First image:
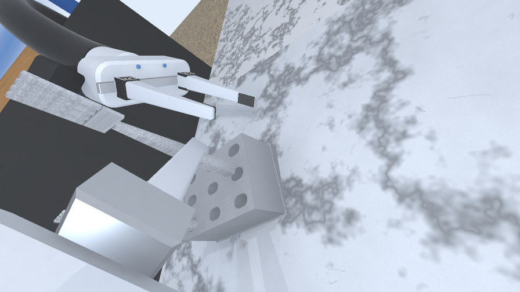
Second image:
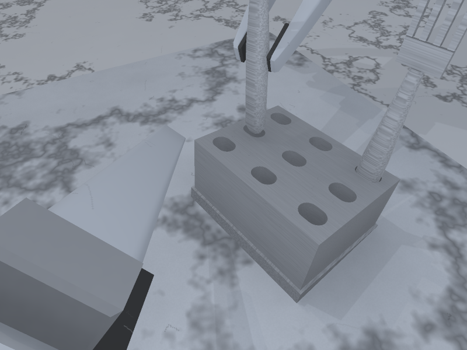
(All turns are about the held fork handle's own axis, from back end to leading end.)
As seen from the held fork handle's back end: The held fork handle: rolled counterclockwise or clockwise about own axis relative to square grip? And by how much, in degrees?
25 deg clockwise

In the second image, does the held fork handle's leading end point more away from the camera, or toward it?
Away

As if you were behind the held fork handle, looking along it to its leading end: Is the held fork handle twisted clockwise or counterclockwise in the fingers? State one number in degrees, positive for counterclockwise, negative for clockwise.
-25

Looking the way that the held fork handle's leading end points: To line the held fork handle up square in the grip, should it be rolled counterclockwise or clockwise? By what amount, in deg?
25 deg counterclockwise
